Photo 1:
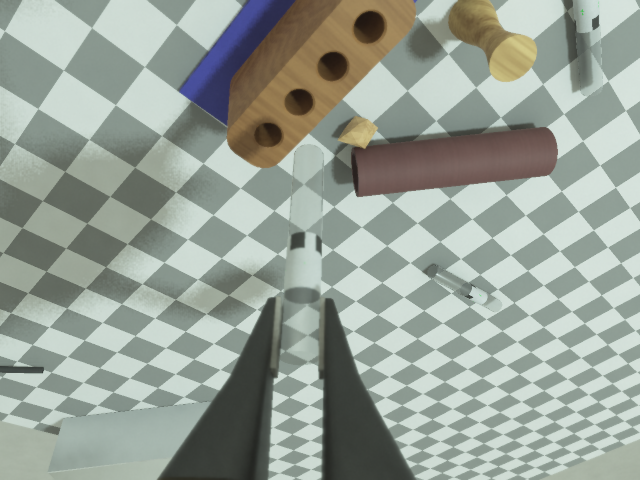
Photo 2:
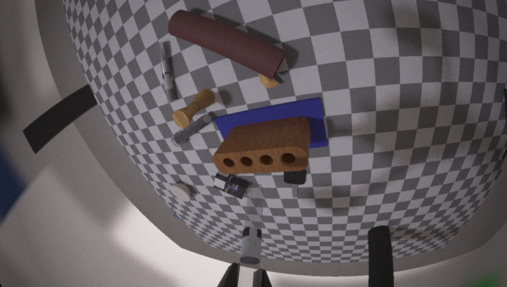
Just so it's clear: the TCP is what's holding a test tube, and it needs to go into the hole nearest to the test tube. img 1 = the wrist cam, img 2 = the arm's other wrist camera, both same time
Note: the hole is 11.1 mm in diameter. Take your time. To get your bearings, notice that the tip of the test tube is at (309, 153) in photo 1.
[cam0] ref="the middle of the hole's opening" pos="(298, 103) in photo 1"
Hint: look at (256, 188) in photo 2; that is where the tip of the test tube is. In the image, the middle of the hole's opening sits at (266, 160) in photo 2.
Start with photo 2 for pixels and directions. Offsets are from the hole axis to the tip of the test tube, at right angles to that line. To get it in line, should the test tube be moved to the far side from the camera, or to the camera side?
To the far side from the camera, 3 mm.
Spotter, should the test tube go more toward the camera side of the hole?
No
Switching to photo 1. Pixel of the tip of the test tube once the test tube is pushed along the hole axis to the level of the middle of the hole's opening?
(301, 109)
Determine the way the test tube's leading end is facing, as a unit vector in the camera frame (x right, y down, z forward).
[0.02, -0.83, 0.56]
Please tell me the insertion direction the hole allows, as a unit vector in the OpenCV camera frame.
[-0.11, -0.67, 0.73]
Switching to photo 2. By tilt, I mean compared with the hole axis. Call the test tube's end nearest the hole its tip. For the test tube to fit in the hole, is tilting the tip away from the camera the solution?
No
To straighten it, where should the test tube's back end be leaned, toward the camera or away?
It should be leaned away from the camera.
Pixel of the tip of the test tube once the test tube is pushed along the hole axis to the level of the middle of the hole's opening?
(267, 158)
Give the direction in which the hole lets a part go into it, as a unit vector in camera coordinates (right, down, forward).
[0.27, -0.58, 0.77]
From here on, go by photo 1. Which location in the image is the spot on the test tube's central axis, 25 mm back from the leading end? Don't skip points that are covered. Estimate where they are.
(306, 212)
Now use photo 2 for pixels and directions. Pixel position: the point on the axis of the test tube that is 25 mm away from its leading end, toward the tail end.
(253, 217)
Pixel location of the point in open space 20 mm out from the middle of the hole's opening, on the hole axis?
(260, 178)
